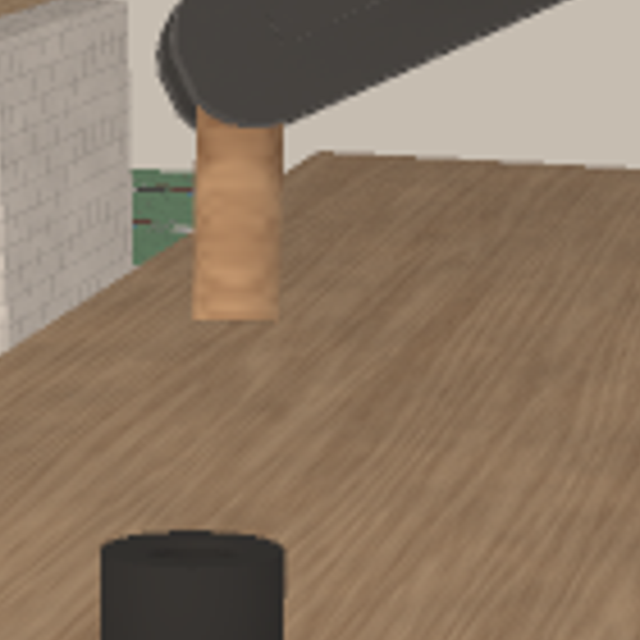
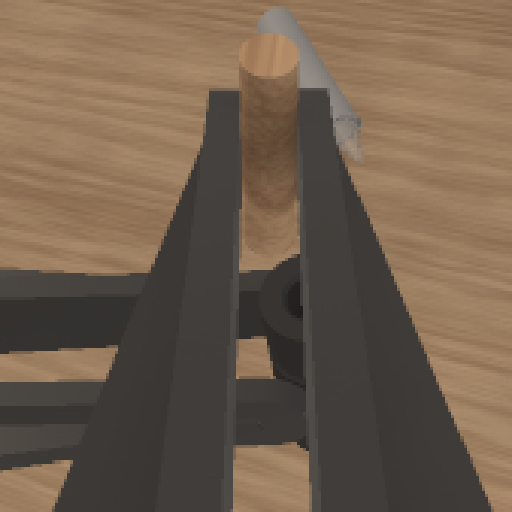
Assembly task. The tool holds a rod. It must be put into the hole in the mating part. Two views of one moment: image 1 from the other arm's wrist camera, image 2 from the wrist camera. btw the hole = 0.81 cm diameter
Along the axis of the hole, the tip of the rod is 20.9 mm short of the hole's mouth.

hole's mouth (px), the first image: (192, 548)
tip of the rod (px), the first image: (235, 320)
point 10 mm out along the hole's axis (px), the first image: (193, 439)
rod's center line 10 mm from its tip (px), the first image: (238, 203)
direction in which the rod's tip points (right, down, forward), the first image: [-0.02, 0.99, 0.14]
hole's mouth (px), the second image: (310, 295)
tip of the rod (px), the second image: (269, 235)
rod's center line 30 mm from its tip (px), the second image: (269, 103)
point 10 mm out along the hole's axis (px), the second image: (304, 258)
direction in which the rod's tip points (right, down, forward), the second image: [0.00, 0.68, 0.73]
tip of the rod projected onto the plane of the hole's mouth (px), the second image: (285, 314)
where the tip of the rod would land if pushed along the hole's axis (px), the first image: (233, 557)
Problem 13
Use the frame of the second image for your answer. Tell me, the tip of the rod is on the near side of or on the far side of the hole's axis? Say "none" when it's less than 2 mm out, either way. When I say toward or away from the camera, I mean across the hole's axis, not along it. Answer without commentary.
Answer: near side
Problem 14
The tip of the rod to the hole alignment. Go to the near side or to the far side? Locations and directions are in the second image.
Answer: far side
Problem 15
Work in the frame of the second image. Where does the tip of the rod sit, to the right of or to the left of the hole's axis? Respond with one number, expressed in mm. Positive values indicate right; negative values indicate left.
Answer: -4.5
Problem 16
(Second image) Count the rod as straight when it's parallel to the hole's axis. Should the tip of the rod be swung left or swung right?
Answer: It should be swung right.
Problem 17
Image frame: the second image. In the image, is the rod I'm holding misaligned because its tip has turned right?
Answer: No
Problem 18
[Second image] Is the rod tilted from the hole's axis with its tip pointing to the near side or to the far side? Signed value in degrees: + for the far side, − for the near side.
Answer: 2
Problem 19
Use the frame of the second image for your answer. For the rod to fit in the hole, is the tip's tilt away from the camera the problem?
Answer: Yes
